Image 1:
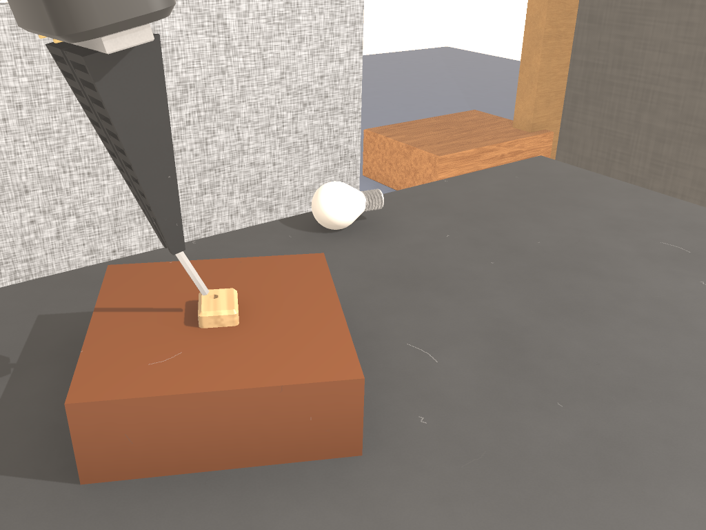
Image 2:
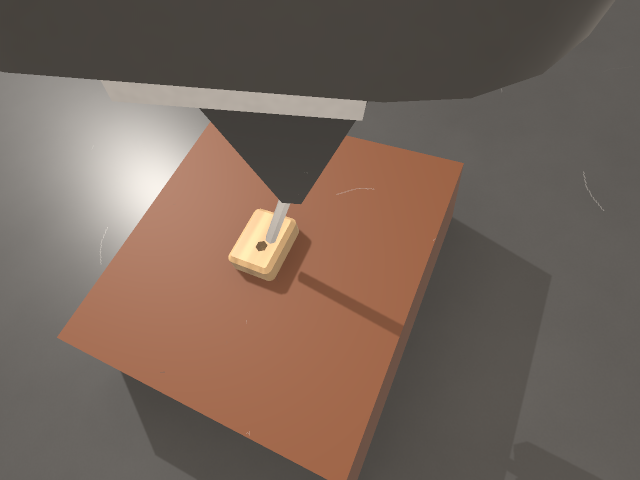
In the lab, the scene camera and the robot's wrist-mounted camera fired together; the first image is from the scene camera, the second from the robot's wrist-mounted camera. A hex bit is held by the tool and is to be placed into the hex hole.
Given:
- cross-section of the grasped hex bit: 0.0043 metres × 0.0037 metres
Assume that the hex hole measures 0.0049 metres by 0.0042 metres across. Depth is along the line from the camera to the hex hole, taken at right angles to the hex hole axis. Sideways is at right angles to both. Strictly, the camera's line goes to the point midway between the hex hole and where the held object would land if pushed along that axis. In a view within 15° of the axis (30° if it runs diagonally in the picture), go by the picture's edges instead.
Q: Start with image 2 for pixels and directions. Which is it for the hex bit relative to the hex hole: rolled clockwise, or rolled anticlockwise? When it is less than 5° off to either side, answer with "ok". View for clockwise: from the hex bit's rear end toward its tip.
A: Anticlockwise
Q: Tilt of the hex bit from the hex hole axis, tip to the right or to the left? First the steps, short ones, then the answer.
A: Tip at (270, 239)
20 mm back along its center line: (282, 208)
If it were straight, that would be at (255, 210)
The difference has a component of 24.4 px to the right
At about 2.96 px/mm, that's 24.4 / 2.96 = 8.2 mm
Its rear end leans asin(8.2 / 20) = 24° that way, so its tip points to the left
=> Left
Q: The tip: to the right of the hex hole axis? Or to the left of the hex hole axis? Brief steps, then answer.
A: Tip at (270, 239), hex hole at (261, 246)
Gap along the axis ≈ 3.6 mm
Pushed straight in, it lands at (272, 244)
Its miss has a component of 10.9 px to the right
Scale that way ≈ 2.61 px/mm
Offset = 10.9 / 2.61 = 4.2 mm
=> Right
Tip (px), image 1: (205, 292)
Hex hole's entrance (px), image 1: (214, 296)
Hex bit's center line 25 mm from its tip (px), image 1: (182, 257)
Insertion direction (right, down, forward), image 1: [-0.02, 0.90, 0.44]
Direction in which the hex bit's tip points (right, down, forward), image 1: [0.30, 0.68, 0.67]
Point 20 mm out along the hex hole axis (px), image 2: (245, 218)
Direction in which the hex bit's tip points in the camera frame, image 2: [-0.29, 0.53, 0.80]
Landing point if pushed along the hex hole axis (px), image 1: (206, 299)
